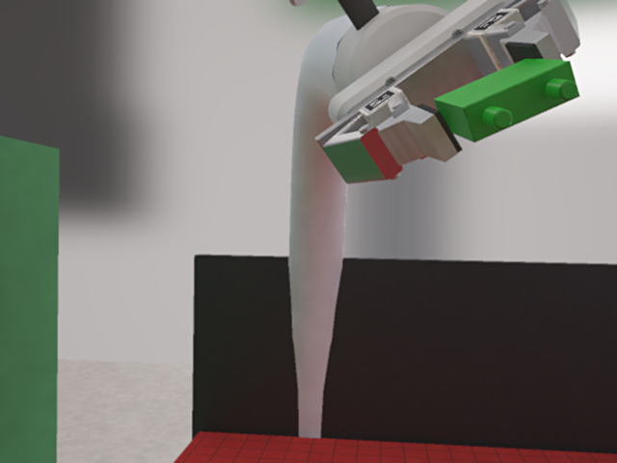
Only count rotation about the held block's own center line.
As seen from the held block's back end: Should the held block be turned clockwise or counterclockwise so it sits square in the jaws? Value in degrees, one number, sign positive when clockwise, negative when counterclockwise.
11.8
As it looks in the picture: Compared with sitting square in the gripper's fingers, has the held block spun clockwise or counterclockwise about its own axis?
Clockwise
